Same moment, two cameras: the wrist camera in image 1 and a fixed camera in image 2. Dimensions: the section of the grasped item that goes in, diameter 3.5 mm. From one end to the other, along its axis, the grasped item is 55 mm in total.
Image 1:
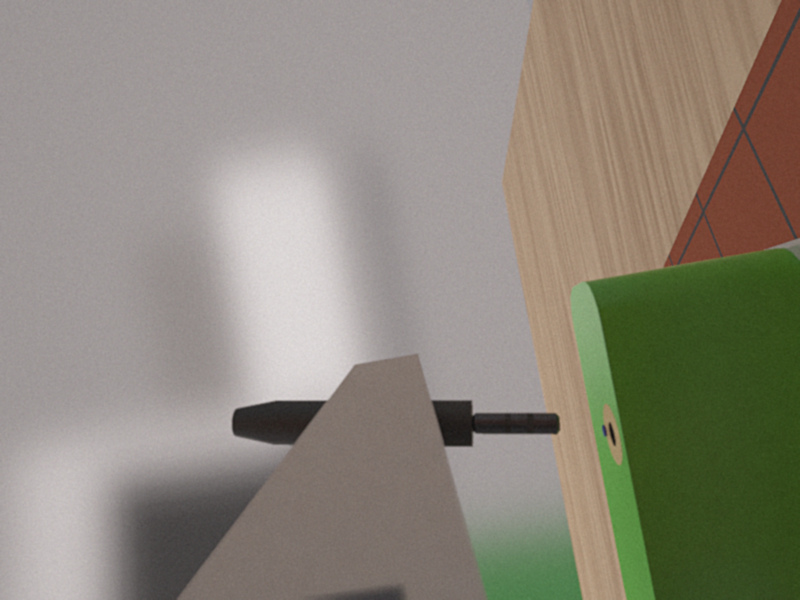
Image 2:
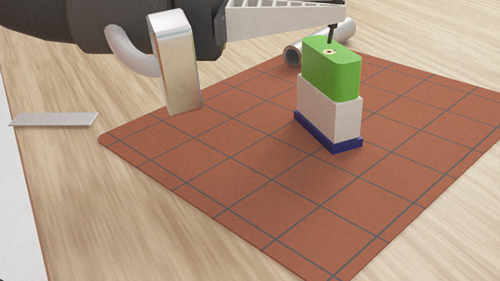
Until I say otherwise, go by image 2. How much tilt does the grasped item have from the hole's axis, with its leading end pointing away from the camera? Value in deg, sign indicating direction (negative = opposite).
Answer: 6

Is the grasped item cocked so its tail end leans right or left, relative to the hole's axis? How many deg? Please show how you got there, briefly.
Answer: Leading end at (328, 43)
30 mm back along its center line: (336, 6)
If it were straight, that would be at (330, 4)
The difference has a component of 5.8 px right
At about 1.4 px/mm, that's 5.8 / 1.4 = 4.1 mm
Its tail end leans asin(4.1 / 30) = 8° that way, so its leading end points left
=> right, 8°

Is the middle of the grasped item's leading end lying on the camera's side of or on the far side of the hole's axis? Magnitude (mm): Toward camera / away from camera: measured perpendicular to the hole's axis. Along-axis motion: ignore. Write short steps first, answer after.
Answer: Image 2: leading end at (328, 43), hole at (329, 51)
Image 1: leading end at (559, 423), hole at (612, 434)
Let g be the gap along the axis, d the offset away from image 2's camera, and s the offset to the right in image 2
s ≈ -0.4 mm
In image 2 it looks 6.3 mm out along the axis: 0.93 g + 0.38 d = 6.3
In image 1 it looks -2.9 mm across the axis (down is positive): 0.76 d - 0.65 s = -2.9
Solving: g = 8.5 mm, d = -4.2 mm
=> camera's side, 4.2 mm
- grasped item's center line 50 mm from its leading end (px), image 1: (263, 422)
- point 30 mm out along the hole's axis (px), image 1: (431, 462)
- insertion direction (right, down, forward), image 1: [0.98, -0.17, -0.07]
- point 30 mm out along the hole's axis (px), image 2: (330, 13)
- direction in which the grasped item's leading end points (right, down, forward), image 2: [-0.08, 0.78, 0.62]
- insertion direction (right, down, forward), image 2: [0.04, 0.85, 0.53]
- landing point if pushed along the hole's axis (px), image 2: (328, 53)
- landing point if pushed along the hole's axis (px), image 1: (612, 415)

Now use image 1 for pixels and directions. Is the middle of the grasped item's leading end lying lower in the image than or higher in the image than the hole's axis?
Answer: higher

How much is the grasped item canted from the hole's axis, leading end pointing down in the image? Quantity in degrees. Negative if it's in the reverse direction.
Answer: 9
